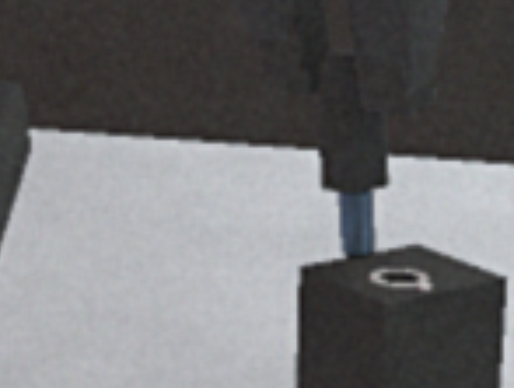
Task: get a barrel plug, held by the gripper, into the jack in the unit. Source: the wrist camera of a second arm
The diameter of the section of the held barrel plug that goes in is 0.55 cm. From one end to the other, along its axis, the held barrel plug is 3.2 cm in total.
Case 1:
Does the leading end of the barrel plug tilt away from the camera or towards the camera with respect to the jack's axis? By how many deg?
towards, 4°
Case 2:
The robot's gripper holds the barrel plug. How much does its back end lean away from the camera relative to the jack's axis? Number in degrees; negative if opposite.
4
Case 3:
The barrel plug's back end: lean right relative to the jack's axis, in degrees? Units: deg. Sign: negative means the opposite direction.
-5
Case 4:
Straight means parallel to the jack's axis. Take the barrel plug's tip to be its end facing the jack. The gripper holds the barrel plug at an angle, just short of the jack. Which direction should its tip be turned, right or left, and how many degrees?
Left, 5 degrees
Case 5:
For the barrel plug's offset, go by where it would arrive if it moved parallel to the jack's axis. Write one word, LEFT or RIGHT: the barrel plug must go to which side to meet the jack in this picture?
RIGHT
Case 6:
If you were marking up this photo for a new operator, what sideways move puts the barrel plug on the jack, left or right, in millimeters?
Right, 6 mm
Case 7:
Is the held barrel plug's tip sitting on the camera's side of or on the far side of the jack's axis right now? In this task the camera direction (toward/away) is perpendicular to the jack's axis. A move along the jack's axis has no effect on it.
far side
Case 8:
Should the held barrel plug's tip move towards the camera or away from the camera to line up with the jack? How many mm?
towards, 9 mm
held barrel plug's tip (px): x=358, y=255
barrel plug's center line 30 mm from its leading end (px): x=348, y=62
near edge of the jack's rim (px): x=399, y=284
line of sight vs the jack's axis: 72°
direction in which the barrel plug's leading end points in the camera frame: [0.06, 0.98, 0.17]
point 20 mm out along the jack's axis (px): x=405, y=146
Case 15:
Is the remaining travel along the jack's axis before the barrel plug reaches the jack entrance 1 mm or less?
yes
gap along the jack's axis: 0 mm
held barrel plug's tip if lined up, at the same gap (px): x=399, y=275
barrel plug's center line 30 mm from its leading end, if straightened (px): x=365, y=64
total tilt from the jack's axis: 6°
